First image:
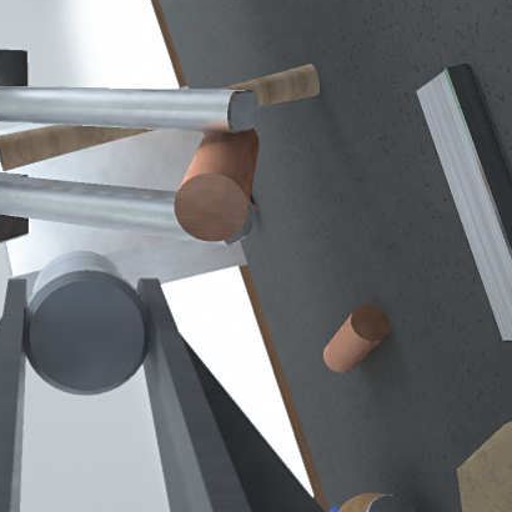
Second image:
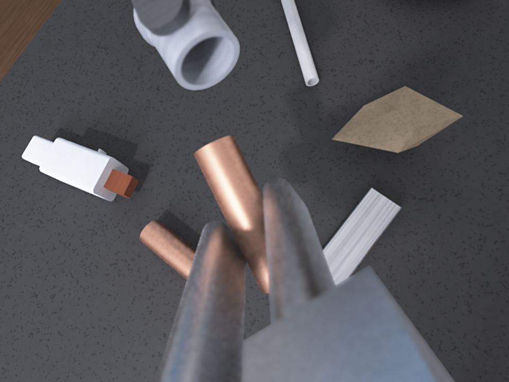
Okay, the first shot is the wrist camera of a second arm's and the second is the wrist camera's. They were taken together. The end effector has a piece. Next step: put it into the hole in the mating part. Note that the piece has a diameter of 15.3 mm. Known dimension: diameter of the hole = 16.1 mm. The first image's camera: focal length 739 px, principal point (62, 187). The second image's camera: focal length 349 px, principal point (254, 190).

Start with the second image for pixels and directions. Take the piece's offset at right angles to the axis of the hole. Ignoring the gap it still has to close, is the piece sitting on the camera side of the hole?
No
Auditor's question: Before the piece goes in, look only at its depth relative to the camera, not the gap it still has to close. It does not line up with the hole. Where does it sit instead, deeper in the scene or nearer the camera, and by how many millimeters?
Deeper in the scene, 30 mm
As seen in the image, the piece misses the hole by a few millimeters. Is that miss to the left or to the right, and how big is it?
To the left, 12 mm
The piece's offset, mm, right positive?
-12 mm
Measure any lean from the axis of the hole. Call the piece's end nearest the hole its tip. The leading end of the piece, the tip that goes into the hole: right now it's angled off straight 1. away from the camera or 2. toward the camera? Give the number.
2
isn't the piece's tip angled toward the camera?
yes
